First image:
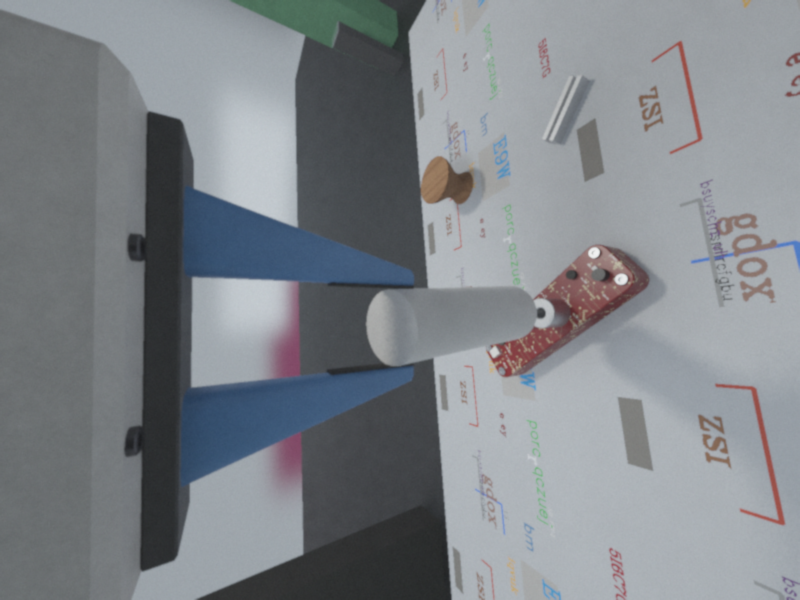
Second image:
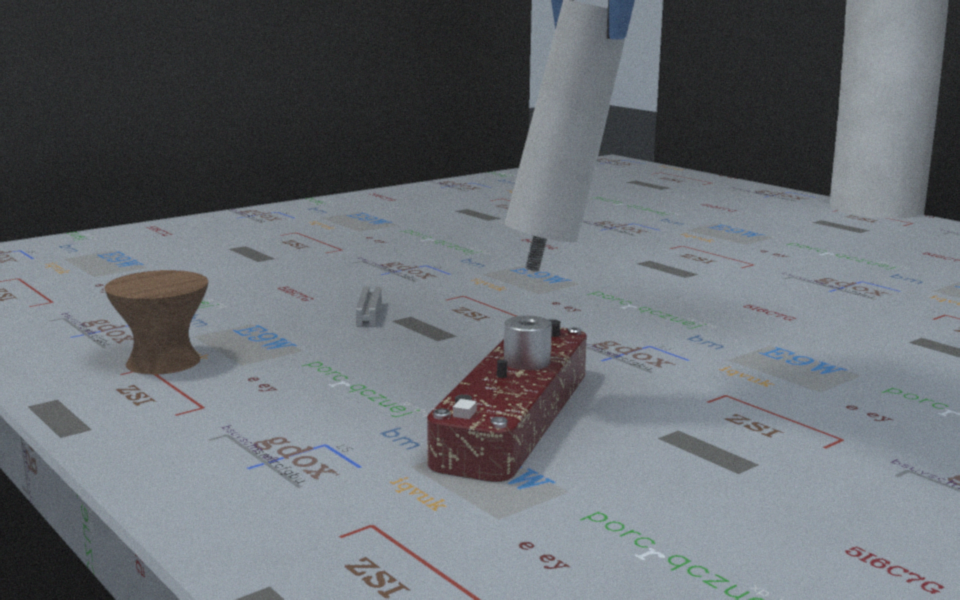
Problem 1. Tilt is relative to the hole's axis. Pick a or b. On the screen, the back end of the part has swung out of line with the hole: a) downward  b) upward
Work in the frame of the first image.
a
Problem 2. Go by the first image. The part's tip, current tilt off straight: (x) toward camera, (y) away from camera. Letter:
y
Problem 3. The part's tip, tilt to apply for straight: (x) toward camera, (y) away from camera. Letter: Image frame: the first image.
x
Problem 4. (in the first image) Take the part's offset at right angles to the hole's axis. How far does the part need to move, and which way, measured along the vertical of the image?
1.4 mm toward the bottom
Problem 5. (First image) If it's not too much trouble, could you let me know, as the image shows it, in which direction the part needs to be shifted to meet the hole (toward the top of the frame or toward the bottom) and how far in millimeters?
Toward the bottom of the frame, 1.4 mm
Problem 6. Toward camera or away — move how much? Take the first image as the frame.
2.2 mm away from the camera.
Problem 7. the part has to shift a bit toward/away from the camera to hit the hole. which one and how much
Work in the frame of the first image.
away, 2.2 mm
